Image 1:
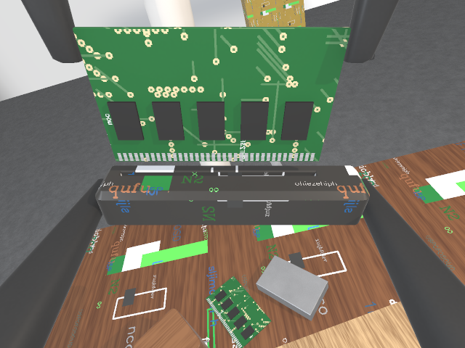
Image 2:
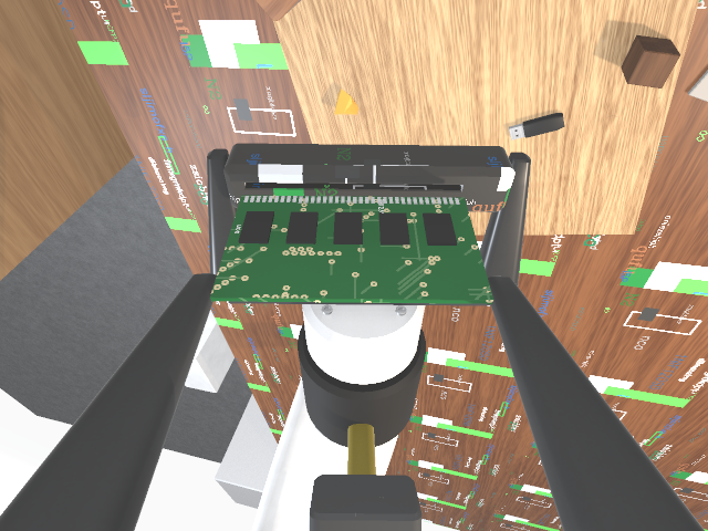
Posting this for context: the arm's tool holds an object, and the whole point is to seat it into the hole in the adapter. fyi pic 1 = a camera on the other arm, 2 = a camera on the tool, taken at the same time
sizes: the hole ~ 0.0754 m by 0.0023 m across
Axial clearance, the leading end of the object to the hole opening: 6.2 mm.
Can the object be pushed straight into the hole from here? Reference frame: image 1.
Yes. It's lined up and straight, so guide it straight in.
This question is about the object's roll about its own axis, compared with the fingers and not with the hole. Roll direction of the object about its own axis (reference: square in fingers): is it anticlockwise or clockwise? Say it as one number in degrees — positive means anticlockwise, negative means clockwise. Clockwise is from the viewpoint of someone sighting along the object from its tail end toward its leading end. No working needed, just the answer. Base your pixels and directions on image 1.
0
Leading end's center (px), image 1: (217, 160)
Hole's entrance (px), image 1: (218, 173)
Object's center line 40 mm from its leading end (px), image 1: (212, 47)
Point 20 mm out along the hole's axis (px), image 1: (216, 128)
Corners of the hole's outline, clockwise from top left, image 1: (123, 171), (312, 171), (314, 175), (121, 175)
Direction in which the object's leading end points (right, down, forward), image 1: [0.00, 0.77, 0.64]
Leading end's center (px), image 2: (353, 197)
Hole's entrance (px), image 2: (353, 187)
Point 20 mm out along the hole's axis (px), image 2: (352, 224)
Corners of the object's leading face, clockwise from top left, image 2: (246, 194), (459, 197), (458, 200), (247, 198)
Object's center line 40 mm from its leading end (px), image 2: (352, 286)
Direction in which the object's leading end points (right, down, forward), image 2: [0.00, -0.71, 0.70]
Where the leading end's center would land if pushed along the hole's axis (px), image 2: (353, 187)
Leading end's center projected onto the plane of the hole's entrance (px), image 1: (218, 173)
